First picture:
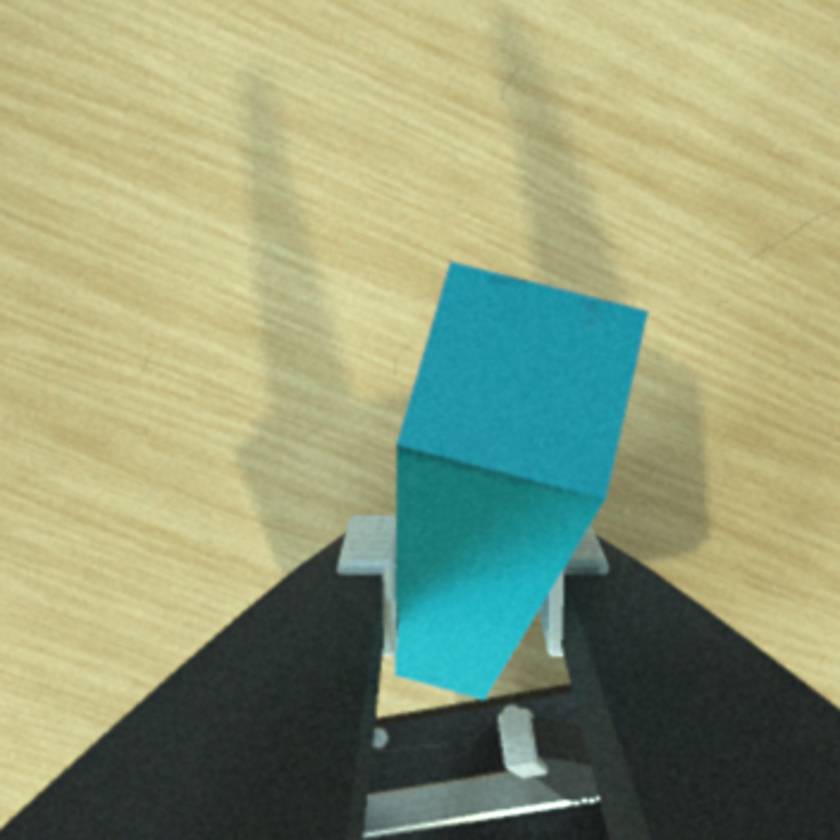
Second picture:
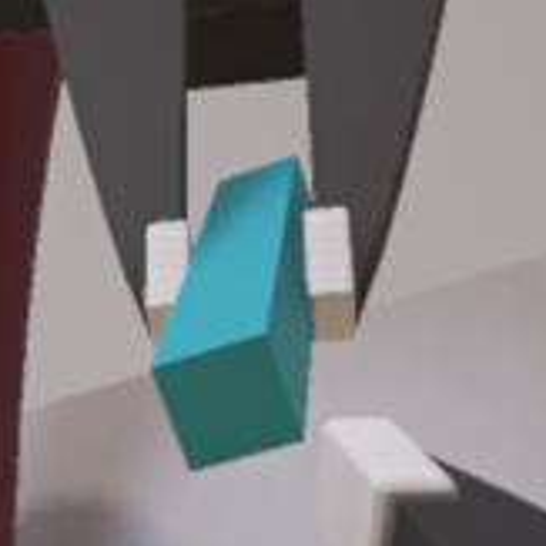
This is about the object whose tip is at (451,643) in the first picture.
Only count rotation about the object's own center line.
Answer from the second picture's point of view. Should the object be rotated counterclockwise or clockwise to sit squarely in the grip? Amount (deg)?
15° clockwise

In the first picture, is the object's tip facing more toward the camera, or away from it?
away
